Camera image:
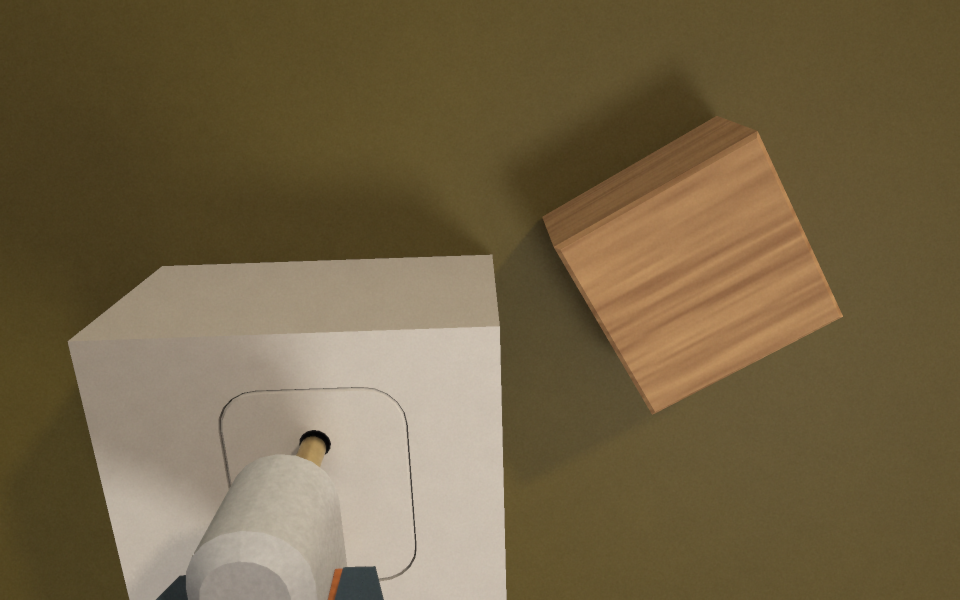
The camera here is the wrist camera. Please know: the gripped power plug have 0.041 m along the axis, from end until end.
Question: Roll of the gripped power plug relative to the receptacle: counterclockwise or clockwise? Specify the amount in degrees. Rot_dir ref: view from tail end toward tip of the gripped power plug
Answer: 1° counterclockwise
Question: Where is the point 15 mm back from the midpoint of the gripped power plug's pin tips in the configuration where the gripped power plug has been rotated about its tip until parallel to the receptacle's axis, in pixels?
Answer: [302, 551]
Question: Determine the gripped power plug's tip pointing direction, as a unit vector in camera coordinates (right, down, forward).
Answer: [-0.02, -0.30, 0.95]
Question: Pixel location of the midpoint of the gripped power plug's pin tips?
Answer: [320, 494]
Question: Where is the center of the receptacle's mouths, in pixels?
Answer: [320, 491]
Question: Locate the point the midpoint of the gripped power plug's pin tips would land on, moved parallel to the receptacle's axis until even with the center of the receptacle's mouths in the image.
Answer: [320, 492]
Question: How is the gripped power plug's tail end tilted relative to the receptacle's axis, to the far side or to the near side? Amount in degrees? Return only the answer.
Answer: 3° to the near side
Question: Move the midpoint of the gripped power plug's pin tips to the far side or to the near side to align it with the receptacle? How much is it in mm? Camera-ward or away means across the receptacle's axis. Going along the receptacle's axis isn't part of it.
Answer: 0.3 mm to the near side
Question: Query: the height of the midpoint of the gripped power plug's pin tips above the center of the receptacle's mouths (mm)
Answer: 0.6
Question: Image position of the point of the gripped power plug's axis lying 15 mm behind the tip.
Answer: [302, 547]
